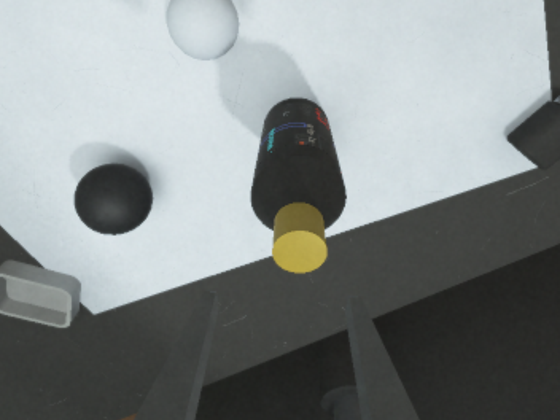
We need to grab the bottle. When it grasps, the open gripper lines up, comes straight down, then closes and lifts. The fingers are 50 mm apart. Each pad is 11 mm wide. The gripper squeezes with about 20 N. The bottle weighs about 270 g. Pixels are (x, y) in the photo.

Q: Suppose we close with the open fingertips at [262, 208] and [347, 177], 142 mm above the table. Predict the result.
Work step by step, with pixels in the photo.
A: Way in: clear.
The fingers overlap it by 26 mm from their tips.
They only catch its edge, so the first finger pushes it aside.
Answer: A finger catches its edge, and pushes it aside.
